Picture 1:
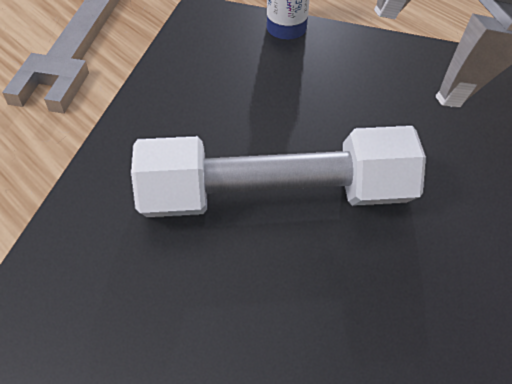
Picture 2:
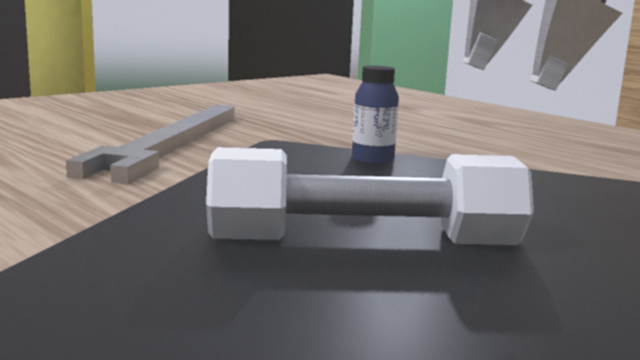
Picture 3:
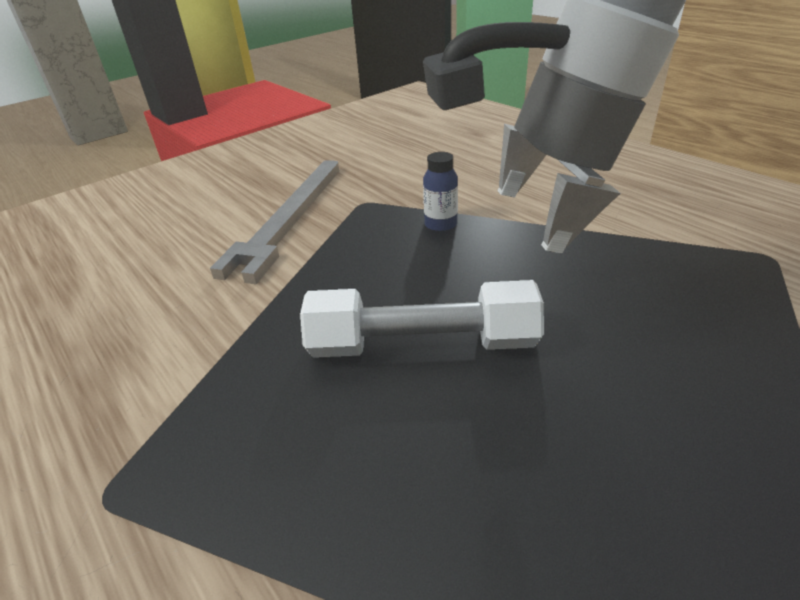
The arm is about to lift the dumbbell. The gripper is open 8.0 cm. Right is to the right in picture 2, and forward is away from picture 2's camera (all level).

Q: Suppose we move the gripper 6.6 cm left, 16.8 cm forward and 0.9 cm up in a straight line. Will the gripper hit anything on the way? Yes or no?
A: No
